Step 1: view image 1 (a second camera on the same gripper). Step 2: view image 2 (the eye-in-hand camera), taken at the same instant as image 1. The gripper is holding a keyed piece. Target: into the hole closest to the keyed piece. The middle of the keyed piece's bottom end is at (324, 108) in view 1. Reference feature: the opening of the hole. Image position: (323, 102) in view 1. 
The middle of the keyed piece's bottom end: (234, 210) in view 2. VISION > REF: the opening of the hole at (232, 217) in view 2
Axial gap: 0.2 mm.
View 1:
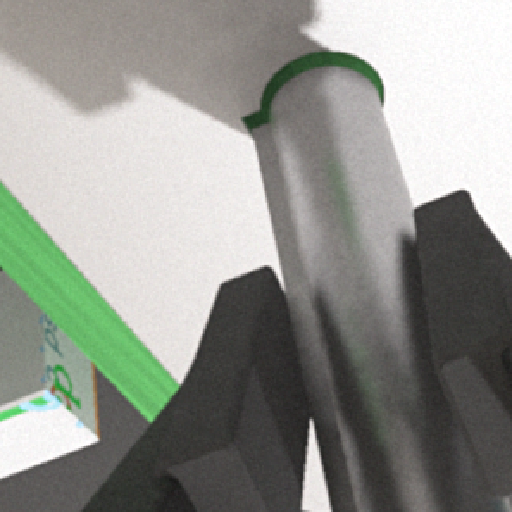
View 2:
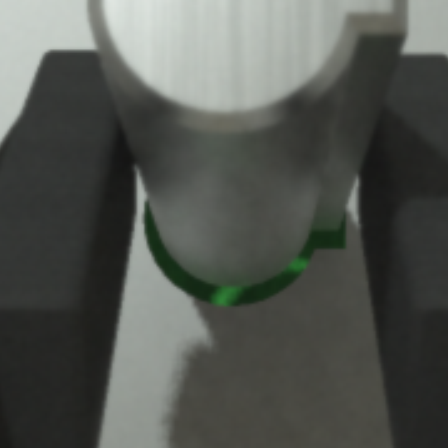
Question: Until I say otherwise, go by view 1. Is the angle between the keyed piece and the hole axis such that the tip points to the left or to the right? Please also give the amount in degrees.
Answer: 0°

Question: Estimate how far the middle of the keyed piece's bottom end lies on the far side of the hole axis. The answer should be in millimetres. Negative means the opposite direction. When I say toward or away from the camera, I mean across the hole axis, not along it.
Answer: 0.6
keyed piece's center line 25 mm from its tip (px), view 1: (366, 264)
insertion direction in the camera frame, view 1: [-0.23, -0.76, 0.61]
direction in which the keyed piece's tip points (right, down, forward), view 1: [-0.23, -0.75, 0.62]
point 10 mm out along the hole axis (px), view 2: (231, 197)
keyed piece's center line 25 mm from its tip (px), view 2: (232, 153)
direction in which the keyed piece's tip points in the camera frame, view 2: [-0.06, 0.16, 0.99]
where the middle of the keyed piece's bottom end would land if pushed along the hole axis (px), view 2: (234, 210)
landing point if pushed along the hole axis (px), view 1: (323, 107)
